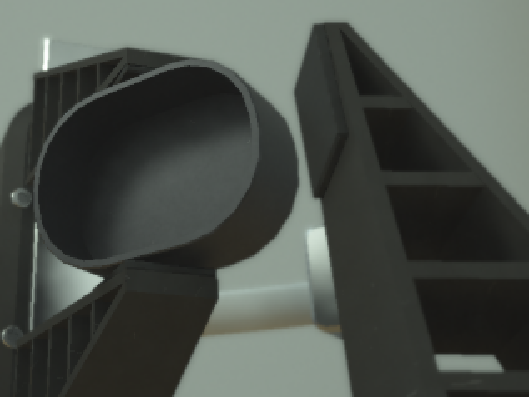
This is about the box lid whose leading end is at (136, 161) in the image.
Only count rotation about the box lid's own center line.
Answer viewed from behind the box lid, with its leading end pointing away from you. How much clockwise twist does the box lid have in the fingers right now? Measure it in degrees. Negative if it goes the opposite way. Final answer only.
+5
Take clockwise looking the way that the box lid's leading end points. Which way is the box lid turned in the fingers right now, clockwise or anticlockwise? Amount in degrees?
clockwise, 5°
